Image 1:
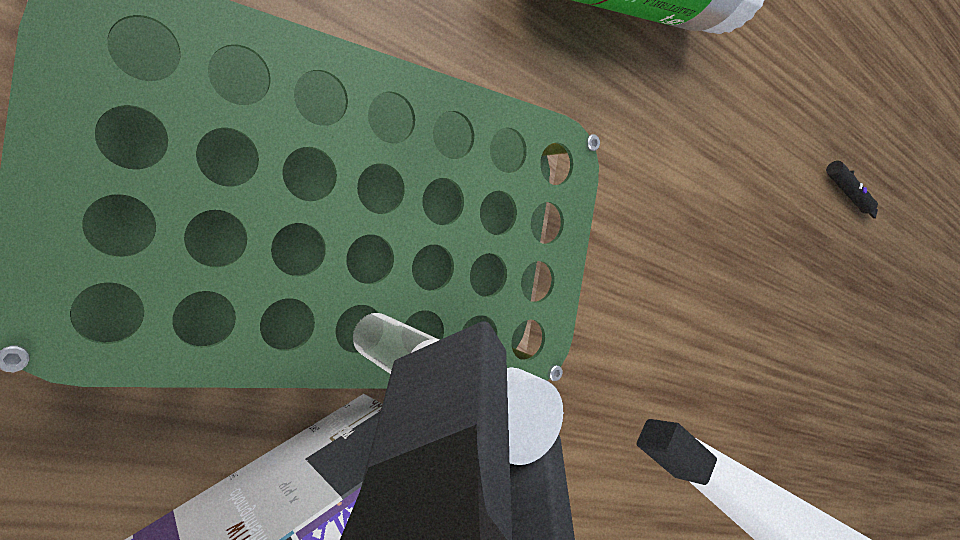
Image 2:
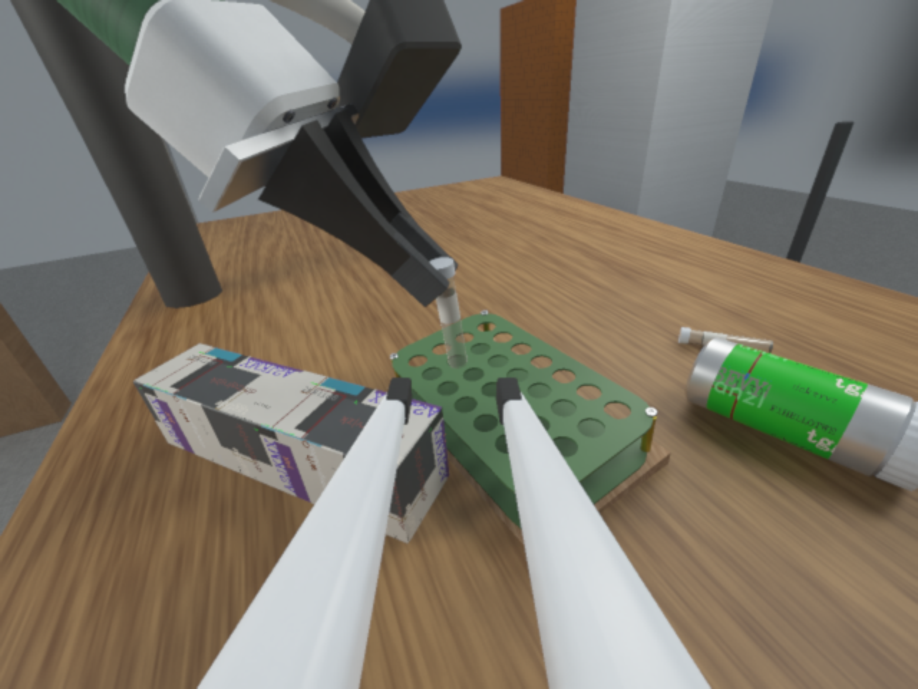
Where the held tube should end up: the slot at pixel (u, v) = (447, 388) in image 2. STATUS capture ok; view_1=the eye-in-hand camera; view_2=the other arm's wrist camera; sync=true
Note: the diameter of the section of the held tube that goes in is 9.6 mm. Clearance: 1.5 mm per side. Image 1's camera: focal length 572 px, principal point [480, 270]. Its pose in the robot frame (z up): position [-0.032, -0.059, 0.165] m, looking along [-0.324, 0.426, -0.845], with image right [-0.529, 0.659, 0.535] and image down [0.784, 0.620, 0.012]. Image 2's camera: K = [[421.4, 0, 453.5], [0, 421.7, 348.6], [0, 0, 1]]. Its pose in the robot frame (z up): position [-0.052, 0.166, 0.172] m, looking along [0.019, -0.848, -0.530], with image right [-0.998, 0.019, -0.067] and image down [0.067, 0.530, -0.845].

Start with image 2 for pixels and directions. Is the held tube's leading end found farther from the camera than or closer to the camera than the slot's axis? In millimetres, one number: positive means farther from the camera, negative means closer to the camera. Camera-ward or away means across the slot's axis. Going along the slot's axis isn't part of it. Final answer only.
-9.5

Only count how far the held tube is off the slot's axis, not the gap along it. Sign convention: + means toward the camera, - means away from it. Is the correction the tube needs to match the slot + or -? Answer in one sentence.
The correction is -.
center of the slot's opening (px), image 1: [288, 324]
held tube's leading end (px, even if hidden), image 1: [373, 334]
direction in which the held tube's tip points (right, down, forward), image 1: [-0.52, -0.11, 0.85]
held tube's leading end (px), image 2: [458, 363]
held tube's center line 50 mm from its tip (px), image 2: [442, 274]
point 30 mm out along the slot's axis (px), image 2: [438, 344]
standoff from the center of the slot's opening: 22.6 mm
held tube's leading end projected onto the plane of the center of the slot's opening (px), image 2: [464, 396]
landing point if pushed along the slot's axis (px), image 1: [339, 315]
